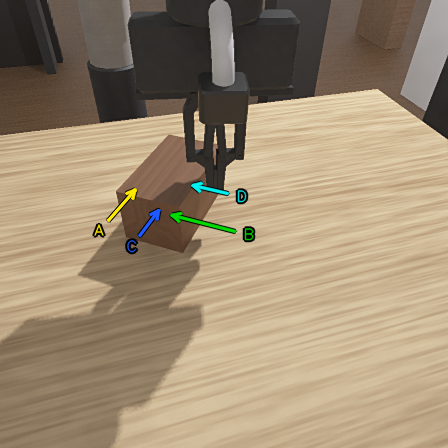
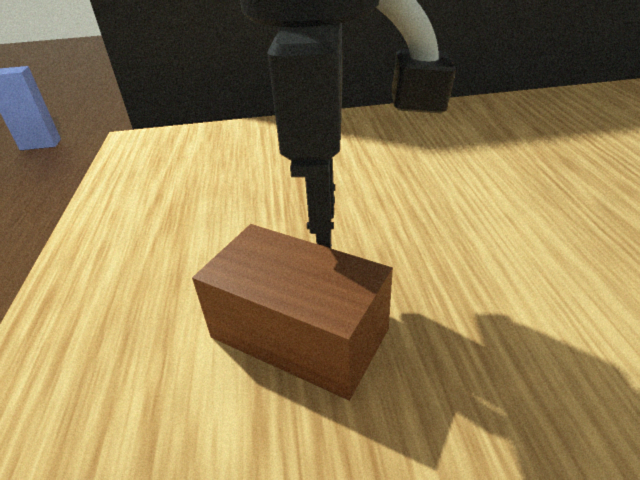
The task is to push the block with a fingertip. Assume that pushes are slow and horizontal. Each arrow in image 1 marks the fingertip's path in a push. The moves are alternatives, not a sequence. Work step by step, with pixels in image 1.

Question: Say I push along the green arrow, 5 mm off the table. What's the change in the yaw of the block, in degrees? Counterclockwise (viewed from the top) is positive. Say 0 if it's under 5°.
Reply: Center of mass: (175, 189)
Path: (234, 231) to (172, 215)
Looking along the push, its line passes 12 mm left of the center of mass.
Pushing on the left turns it clockwise.
Answer: -41

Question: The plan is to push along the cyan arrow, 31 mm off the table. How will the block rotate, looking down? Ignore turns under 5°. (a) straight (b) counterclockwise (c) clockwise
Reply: Center of mass: (175, 189)
Path: (227, 193) to (192, 185)
Looking along the push, its line passes 9 mm right of the center of mass.
Pushing on the right turns it counterclockwise.
Answer: b
